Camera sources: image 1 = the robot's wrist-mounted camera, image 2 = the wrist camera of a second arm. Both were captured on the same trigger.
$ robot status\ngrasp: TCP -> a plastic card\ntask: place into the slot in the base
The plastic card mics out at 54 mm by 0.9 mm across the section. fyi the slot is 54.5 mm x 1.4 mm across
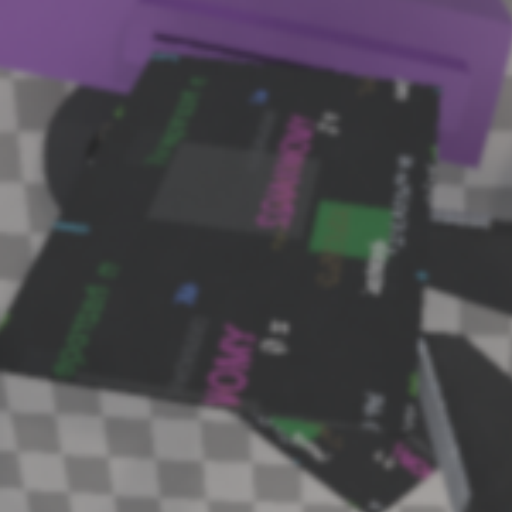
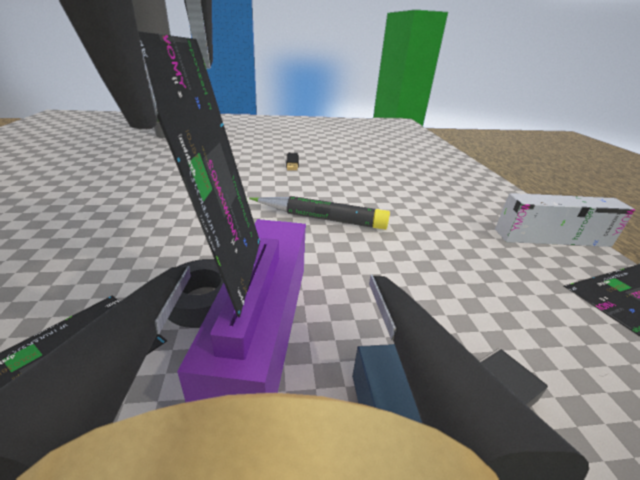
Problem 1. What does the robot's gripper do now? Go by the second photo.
Tilt the plastic card's back end 13 degrees right and 6 degrees closer to the camera, pivoting on its tip. Roll it 7 degrees clockwise, as seen from its back end. Then guide it straight in.

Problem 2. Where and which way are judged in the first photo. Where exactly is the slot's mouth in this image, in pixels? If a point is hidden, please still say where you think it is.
(295, 66)

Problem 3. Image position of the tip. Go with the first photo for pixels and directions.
(295, 68)

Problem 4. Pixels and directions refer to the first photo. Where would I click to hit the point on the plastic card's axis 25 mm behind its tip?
(272, 138)

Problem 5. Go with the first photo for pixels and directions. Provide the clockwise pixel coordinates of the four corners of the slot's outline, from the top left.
(159, 33), (434, 93), (432, 100), (158, 41)

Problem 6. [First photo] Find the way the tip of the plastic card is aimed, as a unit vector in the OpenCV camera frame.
[0.14, -0.59, 0.79]

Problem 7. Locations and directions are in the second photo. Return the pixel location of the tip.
(251, 273)

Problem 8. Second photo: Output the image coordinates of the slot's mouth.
(251, 278)

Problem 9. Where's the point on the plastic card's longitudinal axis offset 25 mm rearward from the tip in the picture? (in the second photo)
(232, 220)

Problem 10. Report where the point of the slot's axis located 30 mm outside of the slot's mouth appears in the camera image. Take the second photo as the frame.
(246, 215)

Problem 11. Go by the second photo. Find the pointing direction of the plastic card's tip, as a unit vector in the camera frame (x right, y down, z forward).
[0.19, 0.85, 0.49]

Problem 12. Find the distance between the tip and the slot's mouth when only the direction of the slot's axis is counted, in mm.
3

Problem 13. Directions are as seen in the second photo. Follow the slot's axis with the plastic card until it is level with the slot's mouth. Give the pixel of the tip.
(251, 278)

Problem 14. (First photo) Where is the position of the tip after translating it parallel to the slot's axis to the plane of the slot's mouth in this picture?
(296, 65)
